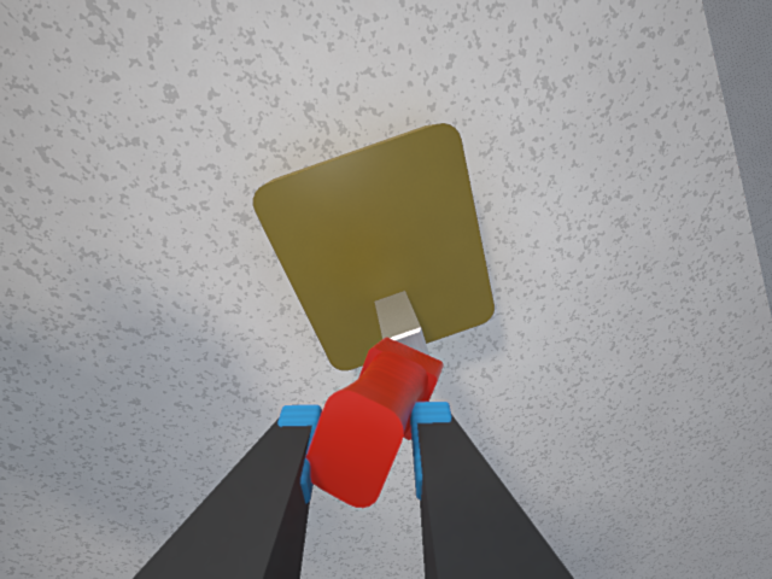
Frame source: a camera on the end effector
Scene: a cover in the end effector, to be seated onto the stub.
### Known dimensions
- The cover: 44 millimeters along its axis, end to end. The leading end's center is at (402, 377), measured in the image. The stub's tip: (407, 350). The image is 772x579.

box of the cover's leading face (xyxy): [363, 335, 445, 419]
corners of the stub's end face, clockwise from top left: (386, 343), (419, 331), (428, 358), (396, 369)
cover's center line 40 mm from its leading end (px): (358, 440)
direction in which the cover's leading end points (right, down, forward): [0.25, -0.12, 0.96]
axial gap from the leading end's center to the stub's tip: 11.6 mm
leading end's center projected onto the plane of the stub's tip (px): (397, 356)
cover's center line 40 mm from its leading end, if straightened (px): (433, 492)
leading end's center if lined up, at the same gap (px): (414, 371)

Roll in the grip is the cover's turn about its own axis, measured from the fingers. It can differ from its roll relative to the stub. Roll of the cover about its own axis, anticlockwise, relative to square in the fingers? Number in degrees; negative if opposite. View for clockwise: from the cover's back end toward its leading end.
-22

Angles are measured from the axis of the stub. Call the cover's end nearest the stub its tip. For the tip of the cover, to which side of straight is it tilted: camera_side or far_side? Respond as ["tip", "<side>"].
["tip", "far_side"]

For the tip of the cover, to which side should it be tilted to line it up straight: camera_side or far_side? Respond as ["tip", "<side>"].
["tip", "camera_side"]

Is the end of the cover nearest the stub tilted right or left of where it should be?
right

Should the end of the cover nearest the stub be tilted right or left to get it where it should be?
left

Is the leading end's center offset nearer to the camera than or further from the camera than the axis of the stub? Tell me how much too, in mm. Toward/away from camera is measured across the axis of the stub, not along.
further, 1.1 mm
